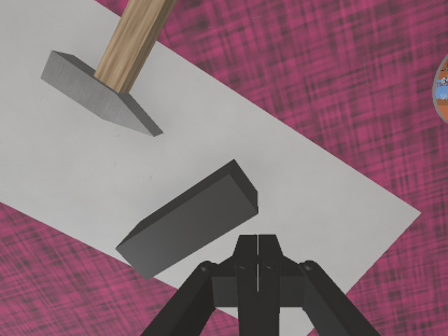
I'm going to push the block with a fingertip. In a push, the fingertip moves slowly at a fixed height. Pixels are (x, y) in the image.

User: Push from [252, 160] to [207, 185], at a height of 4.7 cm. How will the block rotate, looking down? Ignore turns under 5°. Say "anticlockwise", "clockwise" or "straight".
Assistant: anticlockwise
